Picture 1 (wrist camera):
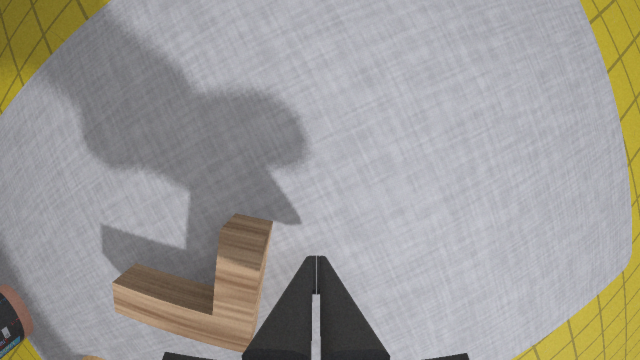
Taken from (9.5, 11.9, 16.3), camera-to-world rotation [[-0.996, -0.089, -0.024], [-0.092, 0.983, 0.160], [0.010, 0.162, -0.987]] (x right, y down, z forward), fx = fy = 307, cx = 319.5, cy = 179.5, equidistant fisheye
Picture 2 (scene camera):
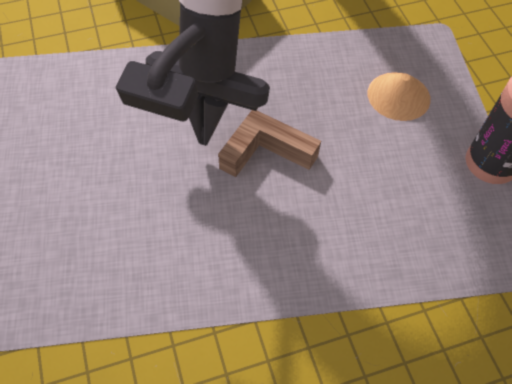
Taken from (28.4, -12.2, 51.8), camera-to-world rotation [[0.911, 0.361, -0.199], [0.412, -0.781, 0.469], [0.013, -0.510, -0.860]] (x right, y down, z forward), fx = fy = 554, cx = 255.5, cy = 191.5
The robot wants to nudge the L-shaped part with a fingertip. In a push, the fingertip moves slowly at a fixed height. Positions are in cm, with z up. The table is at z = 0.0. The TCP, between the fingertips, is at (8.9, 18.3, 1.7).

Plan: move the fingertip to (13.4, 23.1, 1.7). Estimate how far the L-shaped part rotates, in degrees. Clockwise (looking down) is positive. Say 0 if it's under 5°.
14
